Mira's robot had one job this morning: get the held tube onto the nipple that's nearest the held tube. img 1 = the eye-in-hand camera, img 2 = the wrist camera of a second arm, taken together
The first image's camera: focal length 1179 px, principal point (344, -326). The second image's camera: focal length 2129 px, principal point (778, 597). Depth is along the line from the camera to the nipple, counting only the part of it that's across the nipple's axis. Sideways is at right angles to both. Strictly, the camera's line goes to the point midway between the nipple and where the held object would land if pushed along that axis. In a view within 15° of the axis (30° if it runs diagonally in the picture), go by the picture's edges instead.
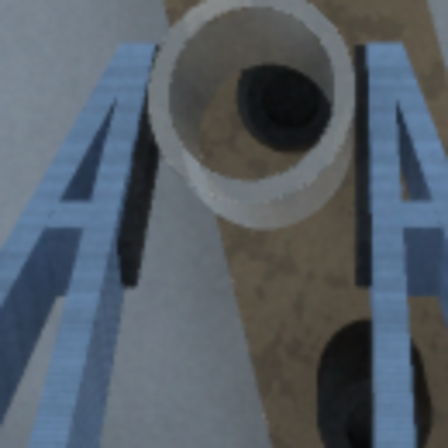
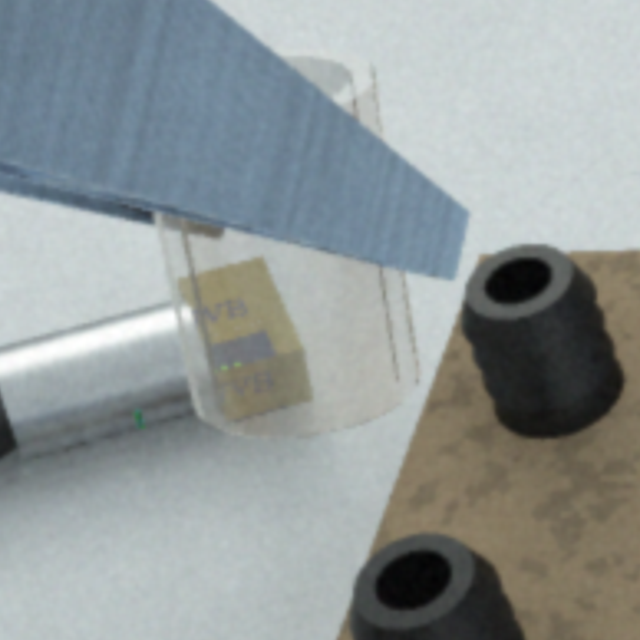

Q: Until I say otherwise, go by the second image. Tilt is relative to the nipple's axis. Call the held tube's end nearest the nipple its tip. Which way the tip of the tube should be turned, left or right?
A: It should be turned to the right.
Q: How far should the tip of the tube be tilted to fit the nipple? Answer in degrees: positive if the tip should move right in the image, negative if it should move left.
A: +14.3°
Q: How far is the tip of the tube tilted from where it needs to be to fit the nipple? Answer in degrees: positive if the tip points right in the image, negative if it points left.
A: -14.3°
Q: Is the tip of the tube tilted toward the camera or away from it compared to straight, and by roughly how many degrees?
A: Toward the camera, 13.5°
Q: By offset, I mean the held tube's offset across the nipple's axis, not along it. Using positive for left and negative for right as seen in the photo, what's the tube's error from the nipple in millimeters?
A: +1.0 mm
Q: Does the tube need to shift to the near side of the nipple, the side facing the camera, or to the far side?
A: near
